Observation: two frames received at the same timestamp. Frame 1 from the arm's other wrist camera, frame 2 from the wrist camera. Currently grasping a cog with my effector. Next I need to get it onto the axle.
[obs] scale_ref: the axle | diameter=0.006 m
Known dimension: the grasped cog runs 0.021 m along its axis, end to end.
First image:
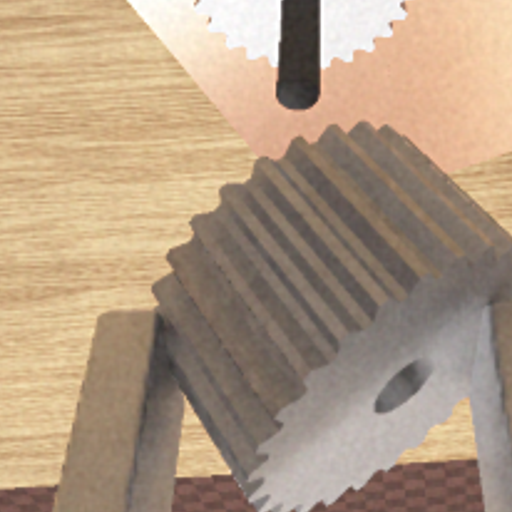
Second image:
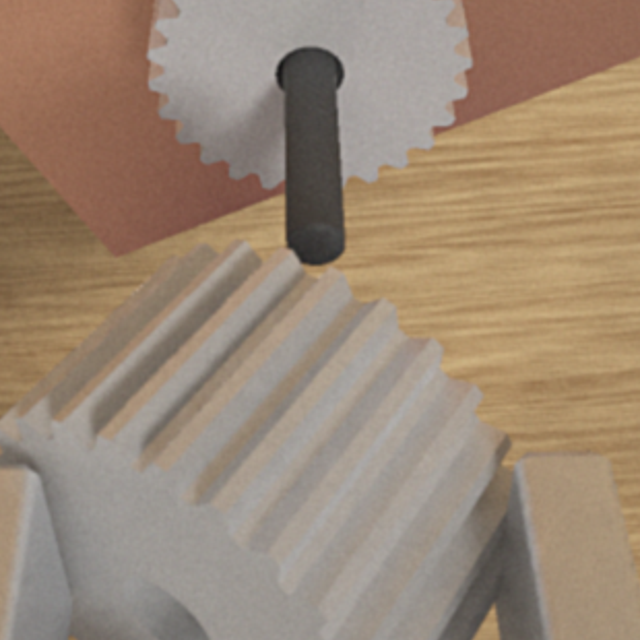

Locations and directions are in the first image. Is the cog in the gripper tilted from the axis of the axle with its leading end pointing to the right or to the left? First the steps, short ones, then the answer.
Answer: Leading end at (294, 250)
20 mm back along its center line: (401, 381)
If it were straight, that would be at (290, 413)
The difference has a component of 112.1 px to the right
At about 9.88 px/mm, that's 112.1 / 9.88 = 11.3 mm
Its back end leans asin(11.3 / 20) = 34° that way, so its leading end points to the left
Answer: Left
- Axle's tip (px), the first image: (297, 96)
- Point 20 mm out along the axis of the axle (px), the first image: (294, 210)
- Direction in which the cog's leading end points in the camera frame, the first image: [-0.59, -0.55, 0.59]
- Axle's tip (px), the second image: (316, 248)
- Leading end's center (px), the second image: (323, 425)
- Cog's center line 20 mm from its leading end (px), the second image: (172, 613)
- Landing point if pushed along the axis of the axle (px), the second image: (315, 225)
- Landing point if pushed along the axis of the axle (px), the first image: (298, 114)
